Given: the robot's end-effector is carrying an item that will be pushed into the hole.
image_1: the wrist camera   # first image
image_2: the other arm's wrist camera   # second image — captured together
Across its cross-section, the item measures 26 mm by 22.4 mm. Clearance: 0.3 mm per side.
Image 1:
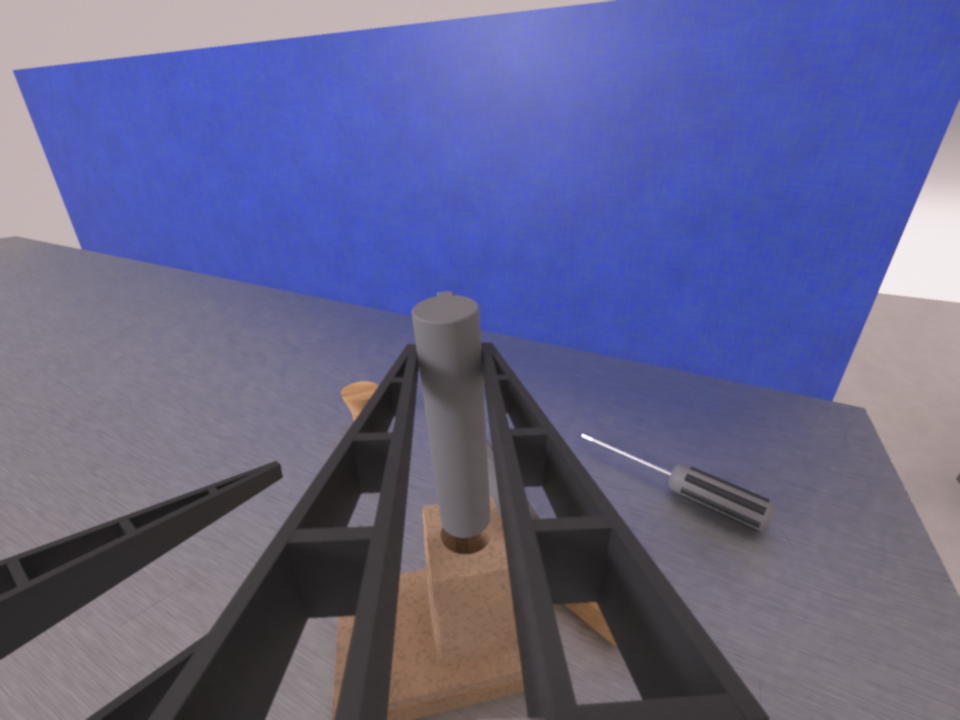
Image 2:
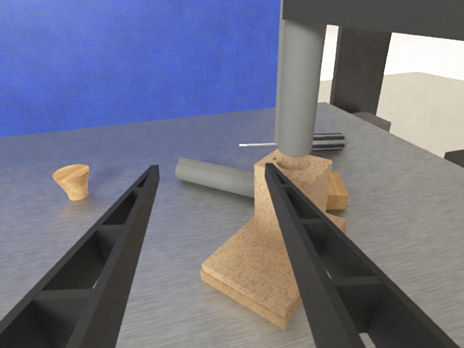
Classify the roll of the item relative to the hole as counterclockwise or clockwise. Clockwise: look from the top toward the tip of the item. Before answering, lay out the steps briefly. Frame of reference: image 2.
Across its tip, its midline runs from (279, 143) to (310, 155)
Matched to the hole, that would run from (278, 144) to (312, 153)
So it's rolled about 9° clockwise
=> clockwise
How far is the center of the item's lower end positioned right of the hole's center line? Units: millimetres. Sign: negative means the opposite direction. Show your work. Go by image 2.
Tip at (294, 148), hole at (293, 162)
Gap along the axis ≈ 10.4 mm
Pushed straight in, it lands at (293, 162)
Its miss has a component of 0.3 px right
Scale that way ≈ 1.49 px/mm
Offset = 0.3 / 1.49 = 0.2 mm
=> 0.2
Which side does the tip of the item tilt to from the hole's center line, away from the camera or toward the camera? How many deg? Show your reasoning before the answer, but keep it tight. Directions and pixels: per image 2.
If it were straight, the item would be seen about 67° from end-on
It's seen about 61° from end-on
Its top leans 67 - 61 = 6° toward the camera, so its tip points away from the camera
=> 6° away
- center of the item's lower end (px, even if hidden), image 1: (465, 517)
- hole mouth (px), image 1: (465, 533)
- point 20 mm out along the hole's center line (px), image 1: (465, 500)
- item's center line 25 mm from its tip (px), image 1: (461, 476)
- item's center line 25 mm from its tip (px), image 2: (297, 113)
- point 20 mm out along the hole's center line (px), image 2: (295, 135)
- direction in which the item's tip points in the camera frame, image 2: [0.04, 0.83, 0.55]
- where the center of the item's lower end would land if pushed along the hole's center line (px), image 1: (465, 534)
